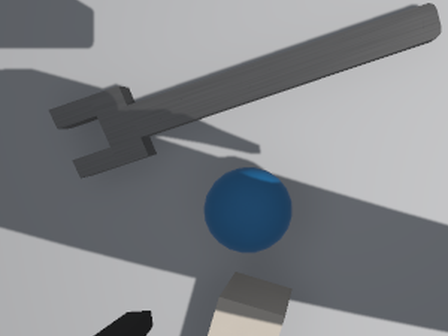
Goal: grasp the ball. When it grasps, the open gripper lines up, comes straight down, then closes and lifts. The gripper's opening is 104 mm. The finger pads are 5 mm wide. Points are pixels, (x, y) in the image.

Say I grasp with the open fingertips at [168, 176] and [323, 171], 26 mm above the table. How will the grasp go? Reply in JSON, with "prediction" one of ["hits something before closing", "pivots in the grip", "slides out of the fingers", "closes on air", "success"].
{"prediction": "slides out of the fingers"}
